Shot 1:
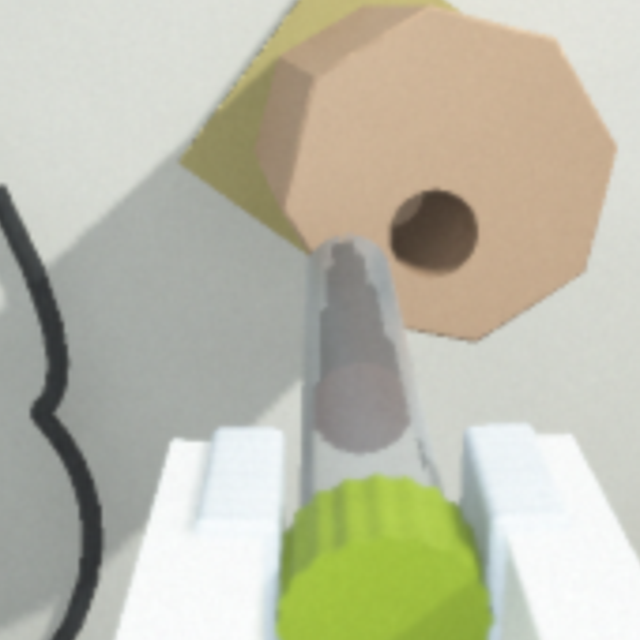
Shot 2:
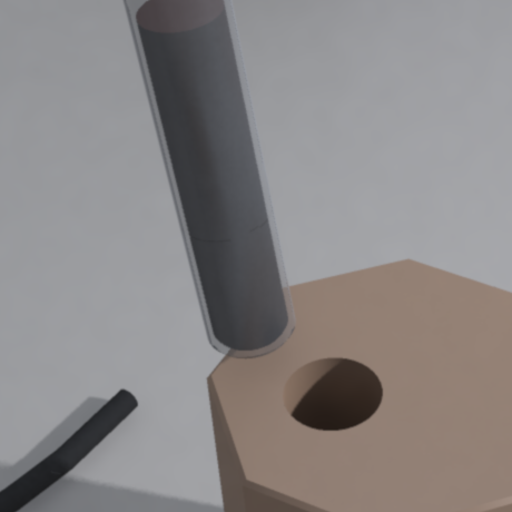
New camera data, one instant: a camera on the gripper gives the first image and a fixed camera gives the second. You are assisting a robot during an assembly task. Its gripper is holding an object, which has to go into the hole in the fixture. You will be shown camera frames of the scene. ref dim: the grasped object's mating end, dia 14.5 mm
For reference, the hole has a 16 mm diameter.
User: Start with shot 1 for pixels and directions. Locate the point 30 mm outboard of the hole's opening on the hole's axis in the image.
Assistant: (475, 272)
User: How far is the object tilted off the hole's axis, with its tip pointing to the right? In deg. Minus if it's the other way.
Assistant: 6
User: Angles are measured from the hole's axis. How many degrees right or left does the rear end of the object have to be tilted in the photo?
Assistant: 6° right.
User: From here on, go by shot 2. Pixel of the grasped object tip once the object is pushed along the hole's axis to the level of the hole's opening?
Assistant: (254, 348)
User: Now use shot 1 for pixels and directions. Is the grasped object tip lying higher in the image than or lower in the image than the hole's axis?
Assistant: Lower
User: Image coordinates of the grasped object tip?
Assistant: (347, 273)
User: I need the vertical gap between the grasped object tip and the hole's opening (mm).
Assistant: 4.0
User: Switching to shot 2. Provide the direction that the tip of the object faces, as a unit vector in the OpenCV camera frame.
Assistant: [0.08, 0.78, 0.62]
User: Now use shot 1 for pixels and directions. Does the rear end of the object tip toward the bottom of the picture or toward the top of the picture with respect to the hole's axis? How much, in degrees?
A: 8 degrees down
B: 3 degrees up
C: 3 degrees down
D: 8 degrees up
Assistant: C
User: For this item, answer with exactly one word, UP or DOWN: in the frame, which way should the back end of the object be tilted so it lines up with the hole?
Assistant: UP
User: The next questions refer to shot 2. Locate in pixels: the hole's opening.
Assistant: (332, 393)
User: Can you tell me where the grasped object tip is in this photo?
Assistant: (252, 331)
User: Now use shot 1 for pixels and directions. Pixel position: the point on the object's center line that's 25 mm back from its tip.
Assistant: (352, 320)
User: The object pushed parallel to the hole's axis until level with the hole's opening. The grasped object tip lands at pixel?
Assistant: (344, 268)
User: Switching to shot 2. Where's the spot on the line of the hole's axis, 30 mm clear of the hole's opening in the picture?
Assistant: (325, 253)
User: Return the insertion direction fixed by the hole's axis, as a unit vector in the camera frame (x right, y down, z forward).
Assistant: [-0.02, 0.75, 0.67]
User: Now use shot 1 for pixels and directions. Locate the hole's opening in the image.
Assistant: (433, 234)
